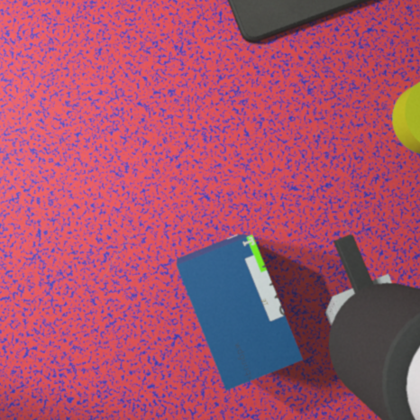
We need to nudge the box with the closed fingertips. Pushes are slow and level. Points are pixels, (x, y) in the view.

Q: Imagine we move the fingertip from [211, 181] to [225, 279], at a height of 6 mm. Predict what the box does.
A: It slides along with almost no turn.
